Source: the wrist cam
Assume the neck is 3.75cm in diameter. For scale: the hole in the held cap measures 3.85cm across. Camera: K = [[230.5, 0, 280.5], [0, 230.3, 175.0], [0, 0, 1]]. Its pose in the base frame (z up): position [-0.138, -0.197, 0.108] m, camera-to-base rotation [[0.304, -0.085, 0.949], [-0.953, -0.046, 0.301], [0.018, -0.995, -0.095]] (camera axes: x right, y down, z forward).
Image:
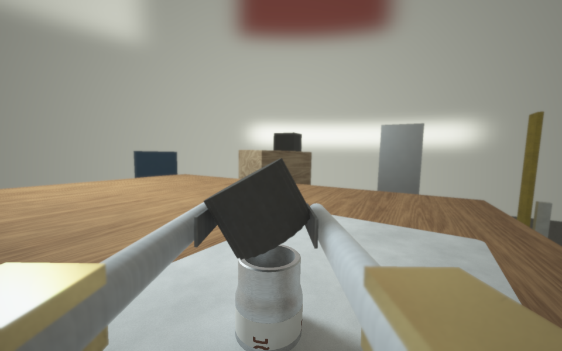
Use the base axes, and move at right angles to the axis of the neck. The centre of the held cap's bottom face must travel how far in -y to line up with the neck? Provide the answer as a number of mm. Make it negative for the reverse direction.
-8.4
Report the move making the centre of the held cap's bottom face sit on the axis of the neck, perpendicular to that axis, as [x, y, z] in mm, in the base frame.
[17.8, 8.4, 0.0]
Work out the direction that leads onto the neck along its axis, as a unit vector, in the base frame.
[0.00, 0.00, -1.00]
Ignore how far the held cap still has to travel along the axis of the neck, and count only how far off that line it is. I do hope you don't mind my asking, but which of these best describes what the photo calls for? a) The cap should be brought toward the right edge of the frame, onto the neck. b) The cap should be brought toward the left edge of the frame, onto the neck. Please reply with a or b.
b
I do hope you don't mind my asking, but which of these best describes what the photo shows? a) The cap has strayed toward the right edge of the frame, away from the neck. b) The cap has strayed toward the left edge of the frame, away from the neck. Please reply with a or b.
a
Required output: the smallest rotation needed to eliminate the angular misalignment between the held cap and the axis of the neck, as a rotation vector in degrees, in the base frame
[28, 9, 0]
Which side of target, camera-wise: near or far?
Near.
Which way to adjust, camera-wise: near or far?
Far.
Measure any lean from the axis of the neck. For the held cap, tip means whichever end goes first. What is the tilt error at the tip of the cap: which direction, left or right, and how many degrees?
Right, 30°
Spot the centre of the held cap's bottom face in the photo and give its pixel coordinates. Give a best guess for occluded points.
[273, 231]
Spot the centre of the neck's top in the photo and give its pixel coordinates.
[269, 255]
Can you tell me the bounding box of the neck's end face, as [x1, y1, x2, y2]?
[239, 243, 299, 270]
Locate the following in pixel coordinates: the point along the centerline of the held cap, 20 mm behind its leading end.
[254, 197]
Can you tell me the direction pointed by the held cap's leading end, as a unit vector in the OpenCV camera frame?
[0.48, 0.87, 0.09]
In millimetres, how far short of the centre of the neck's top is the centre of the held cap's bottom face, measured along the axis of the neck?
21.2 mm
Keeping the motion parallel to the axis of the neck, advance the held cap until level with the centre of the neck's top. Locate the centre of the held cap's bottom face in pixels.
[272, 271]
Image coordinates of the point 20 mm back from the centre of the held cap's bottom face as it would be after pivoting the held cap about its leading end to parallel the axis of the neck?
[274, 193]
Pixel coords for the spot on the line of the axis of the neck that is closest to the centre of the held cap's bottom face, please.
[270, 220]
